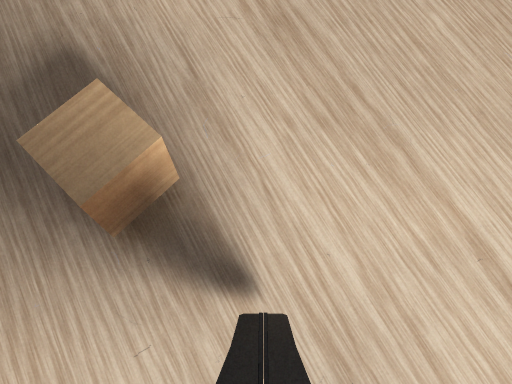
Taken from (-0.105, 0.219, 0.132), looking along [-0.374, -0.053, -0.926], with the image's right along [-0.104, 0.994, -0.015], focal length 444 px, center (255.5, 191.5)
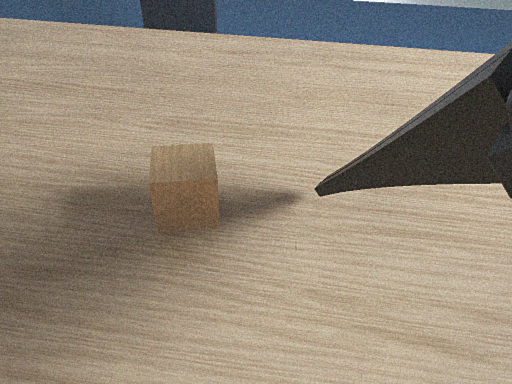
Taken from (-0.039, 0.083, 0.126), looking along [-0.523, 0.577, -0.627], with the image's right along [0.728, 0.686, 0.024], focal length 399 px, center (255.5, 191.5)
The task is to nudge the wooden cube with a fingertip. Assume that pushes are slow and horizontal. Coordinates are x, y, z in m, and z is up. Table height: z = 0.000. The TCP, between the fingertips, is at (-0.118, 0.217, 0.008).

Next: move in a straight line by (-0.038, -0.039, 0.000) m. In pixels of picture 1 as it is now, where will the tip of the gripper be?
(150, 178)

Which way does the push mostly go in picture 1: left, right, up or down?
up

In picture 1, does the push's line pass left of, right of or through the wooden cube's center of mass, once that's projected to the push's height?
Right of it

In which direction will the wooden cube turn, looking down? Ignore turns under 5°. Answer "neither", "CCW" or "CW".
CCW

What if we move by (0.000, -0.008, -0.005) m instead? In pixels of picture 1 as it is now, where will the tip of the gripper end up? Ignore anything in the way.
(234, 318)

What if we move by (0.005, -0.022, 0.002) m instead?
(178, 328)
